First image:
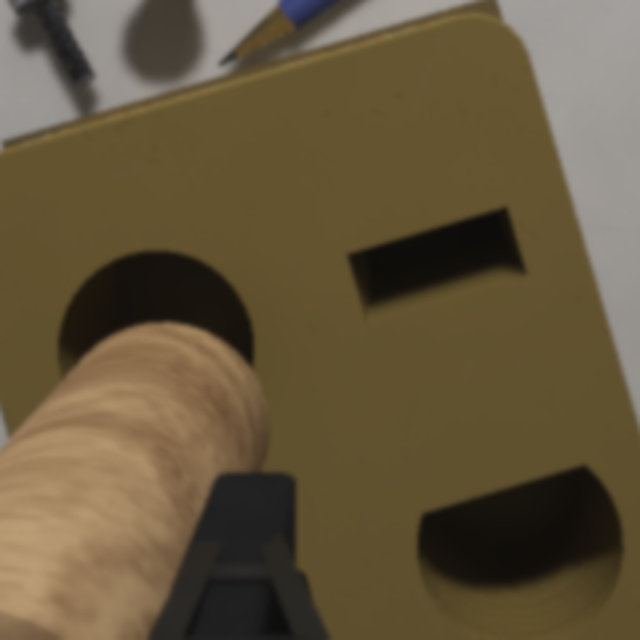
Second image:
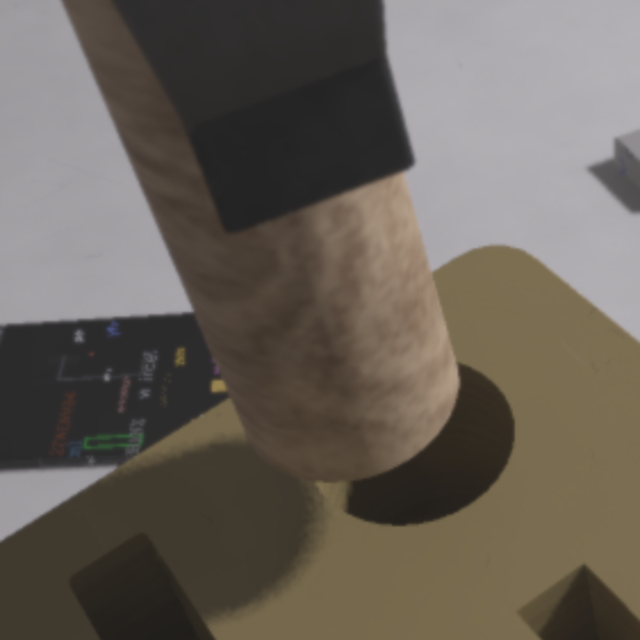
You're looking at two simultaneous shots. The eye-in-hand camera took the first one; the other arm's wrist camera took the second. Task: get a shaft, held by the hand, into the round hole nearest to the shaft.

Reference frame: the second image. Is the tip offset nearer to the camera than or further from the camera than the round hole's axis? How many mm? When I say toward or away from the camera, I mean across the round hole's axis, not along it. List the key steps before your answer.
The second image: tip at (348, 391), round hole at (409, 437)
The first image: tip at (162, 430), round hole at (156, 348)
Let g be the gap along the axis, d the offset away from the second image's camera, and s the offset to the right in the second image
s ≈ -5.8 mm
In the second image it looks 7.4 mm out along the axis: 0.64 g + 0.77 d + 0.02 s = 7.4
In the first image it looks 6.8 mm across the axis (right is positive): -0.85 d - 0.53 s = 6.8
Solving: g = 17.0 mm, d = -4.4 mm
Final answer: Nearer, 4.4 mm
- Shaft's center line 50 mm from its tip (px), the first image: (54, 620)
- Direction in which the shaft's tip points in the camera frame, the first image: [0.00, 0.00, 1.00]
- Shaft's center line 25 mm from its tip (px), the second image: (299, 249)
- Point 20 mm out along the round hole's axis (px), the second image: (380, 337)
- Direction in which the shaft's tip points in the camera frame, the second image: [0.26, 0.75, 0.61]
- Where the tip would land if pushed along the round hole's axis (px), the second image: (375, 474)
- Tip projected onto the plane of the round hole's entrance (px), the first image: (184, 391)
